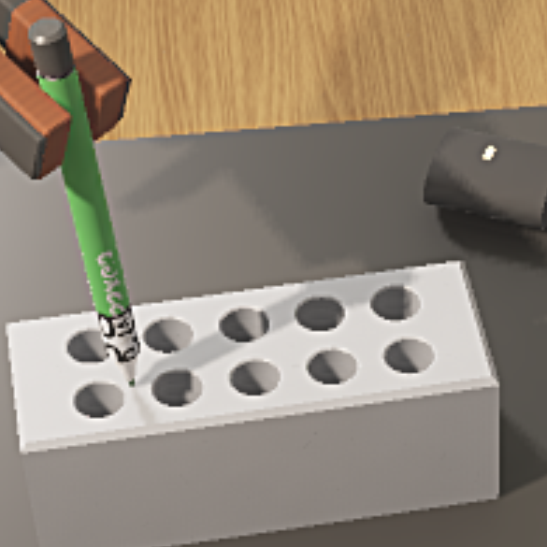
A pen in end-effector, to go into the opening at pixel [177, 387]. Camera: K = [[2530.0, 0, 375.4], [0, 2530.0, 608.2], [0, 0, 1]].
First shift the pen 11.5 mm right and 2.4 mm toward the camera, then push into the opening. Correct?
No. Swing the pen's tail end 4° right, pivoting on its lower end. Then make that move, and push it straight in.
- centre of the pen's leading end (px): [132, 386]
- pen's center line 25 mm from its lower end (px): [115, 316]
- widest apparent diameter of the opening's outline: 50 px
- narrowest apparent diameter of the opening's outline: 35 px
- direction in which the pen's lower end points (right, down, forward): [0.09, 0.62, 0.78]
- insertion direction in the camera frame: [0.03, 0.65, 0.76]

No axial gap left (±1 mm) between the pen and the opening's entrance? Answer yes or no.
yes
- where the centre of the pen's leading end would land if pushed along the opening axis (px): [132, 386]
